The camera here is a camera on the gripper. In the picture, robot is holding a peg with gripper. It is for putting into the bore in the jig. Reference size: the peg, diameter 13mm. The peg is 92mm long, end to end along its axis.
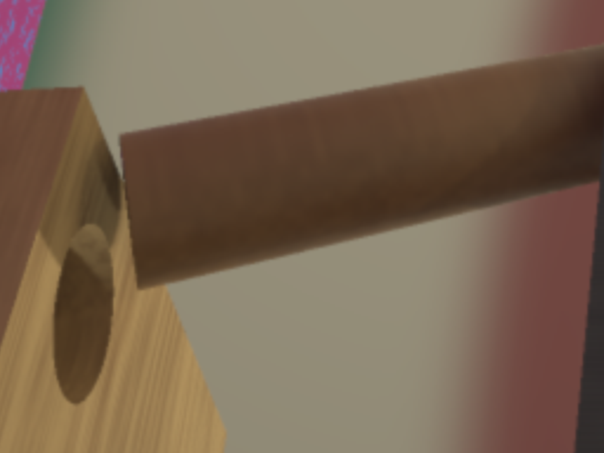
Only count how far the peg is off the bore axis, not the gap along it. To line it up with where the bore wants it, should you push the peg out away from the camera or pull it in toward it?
Pull in
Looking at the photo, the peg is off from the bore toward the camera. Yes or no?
No
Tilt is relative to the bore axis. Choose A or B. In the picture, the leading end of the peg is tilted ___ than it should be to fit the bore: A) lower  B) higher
A
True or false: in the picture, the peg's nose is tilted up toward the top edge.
False
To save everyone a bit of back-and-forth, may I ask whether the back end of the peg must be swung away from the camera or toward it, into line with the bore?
Toward
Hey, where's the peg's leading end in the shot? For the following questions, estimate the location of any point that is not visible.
(128, 211)
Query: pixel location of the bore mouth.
(85, 311)
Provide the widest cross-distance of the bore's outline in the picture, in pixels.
181
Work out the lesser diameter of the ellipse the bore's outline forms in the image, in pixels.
59
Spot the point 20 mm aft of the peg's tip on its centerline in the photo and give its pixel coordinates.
(358, 162)
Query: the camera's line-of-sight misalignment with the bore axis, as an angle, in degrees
71
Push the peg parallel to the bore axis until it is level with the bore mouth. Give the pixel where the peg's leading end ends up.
(99, 212)
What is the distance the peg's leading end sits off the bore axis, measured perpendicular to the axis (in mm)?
7.8
